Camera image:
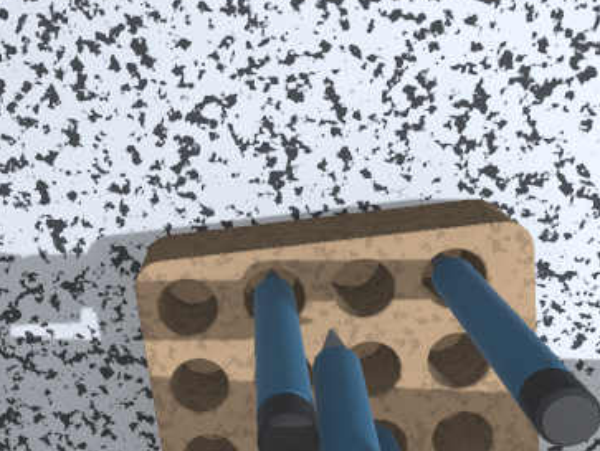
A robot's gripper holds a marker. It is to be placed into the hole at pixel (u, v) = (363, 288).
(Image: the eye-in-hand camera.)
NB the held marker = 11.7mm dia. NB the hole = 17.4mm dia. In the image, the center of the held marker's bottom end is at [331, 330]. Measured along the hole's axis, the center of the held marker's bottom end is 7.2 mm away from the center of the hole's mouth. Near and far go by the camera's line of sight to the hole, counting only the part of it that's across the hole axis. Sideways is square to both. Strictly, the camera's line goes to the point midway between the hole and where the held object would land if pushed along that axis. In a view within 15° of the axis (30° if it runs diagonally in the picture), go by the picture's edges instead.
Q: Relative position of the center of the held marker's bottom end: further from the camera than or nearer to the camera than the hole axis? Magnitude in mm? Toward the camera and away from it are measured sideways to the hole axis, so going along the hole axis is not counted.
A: 5.8 mm further
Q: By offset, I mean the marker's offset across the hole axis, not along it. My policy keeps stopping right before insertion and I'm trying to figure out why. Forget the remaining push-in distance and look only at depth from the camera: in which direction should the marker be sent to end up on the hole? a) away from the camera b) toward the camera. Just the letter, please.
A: b
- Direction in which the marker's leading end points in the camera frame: [0.13, -0.25, 0.96]
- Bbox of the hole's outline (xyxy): [331, 259, 394, 317]
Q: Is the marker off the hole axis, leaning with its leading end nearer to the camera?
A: No
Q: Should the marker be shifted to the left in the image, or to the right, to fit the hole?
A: It should be shifted to the right.
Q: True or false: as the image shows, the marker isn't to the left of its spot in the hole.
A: False
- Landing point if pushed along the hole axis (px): [328, 320]
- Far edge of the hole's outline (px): [372, 316]
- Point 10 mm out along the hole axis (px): [368, 301]
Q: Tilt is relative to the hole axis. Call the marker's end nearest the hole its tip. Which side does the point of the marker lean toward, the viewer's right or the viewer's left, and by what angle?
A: The viewer's right, 2°
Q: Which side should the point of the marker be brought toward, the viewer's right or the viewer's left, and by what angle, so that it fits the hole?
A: The viewer's left, 2°
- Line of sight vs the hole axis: 21°
